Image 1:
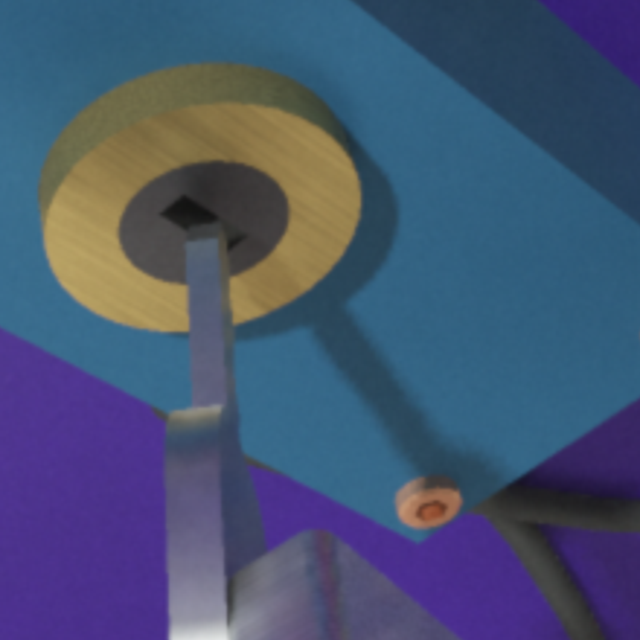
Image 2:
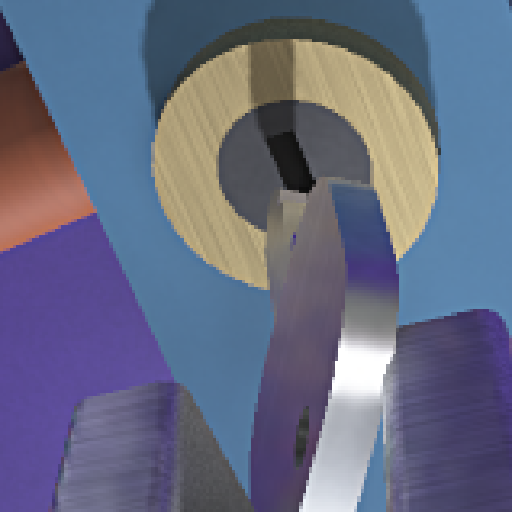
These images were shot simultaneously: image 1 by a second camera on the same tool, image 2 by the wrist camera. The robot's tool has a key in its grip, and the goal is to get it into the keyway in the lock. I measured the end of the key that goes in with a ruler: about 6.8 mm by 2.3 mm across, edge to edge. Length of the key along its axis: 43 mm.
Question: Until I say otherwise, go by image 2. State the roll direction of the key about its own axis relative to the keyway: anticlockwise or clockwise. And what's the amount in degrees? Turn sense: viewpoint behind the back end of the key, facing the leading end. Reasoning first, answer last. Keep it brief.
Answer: Across its leading end, its midline runs from x=271, y=199 to x=298, y=204
Matched to the keyway, that would run from x=271, y=206 to x=298, y=196
So it's rolled about 34° clockwise
So: 34° clockwise
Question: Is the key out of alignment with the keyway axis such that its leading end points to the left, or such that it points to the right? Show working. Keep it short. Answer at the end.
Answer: Leading end at x=285, y=201
30 mm back along its center line: x=317, y=381
If it were straight, that would be at x=238, y=419
The difference has a component of 68.9 px to the right
At about 15.12 px/mm, that's 68.9 / 15.12 = 4.6 mm
Its back end leans asin(4.6 / 30) = 9° that way, so its leading end points to the left
So: Left
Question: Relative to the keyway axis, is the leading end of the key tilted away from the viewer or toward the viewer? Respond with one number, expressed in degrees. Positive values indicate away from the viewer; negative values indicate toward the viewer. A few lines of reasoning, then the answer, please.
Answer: Leading end at x=285, y=201
30 mm back along its center line: x=317, y=381
If it were straight, that would be at x=238, y=419
The difference has a component of 48.4 px toward the viewer
At about 12.47 px/mm, that's 48.4 / 12.47 = 3.9 mm
Its back end leans asin(3.9 / 30) = 7° that way, so its leading end points away from the viewer
So: 7
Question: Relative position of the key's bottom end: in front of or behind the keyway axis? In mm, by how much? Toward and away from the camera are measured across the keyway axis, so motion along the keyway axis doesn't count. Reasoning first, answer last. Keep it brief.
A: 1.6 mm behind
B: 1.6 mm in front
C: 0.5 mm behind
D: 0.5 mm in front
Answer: Image 2: leading end at x=285, y=201, keyway at x=294, y=170
Image 1: leading end at x=207, y=232, keyway at x=204, y=224
Let g be the gap along the axis, d the offset away from image 2's camera, and s the offset to the right in image 2
s ≈ -0.2 mm
In image 2 it looks 2.6 mm out along the axis: 0.48 g + 0.88 d = 2.6
In image 1 it looks 0.6 mm out along the axis: 0.72 g - 0.69 d + 0.05 s = 0.6
Solving: g = 2.4 mm, d = 1.6 mm
So: A
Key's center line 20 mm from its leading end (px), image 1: x=220, y=478
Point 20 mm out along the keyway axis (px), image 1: x=253, y=436
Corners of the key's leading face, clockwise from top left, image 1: x=189, y=226, x=221, y=222, x=225, y=238, x=194, y=242
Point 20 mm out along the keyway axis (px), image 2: x=266, y=300
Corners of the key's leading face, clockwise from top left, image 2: x=273, y=187, x=301, y=192, x=296, y=215, x=268, y=210
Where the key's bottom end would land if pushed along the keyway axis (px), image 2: x=288, y=187
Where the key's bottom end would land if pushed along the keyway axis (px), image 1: x=202, y=208
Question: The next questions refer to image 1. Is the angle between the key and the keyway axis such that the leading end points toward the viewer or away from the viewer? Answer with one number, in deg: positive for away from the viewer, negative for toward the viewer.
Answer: -8
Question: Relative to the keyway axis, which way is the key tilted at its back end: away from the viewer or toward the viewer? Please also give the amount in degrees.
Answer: 8° away
